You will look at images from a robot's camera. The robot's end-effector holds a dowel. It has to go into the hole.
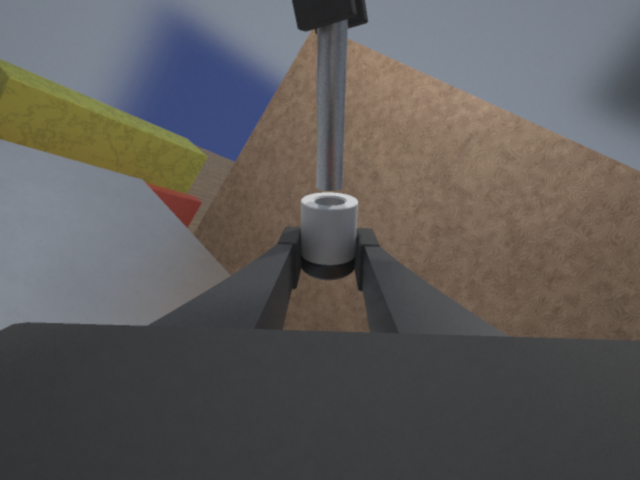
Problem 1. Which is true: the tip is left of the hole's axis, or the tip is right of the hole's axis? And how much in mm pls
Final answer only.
Left, 0.1 mm

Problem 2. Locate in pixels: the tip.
[329, 187]

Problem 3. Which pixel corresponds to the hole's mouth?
[329, 200]

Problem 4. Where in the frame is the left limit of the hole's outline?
[313, 199]

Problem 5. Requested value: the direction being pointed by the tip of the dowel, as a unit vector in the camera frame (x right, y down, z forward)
[-0.01, 0.92, 0.39]

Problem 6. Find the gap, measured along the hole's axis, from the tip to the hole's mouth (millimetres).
5.7 mm

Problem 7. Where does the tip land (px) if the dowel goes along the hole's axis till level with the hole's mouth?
[329, 200]
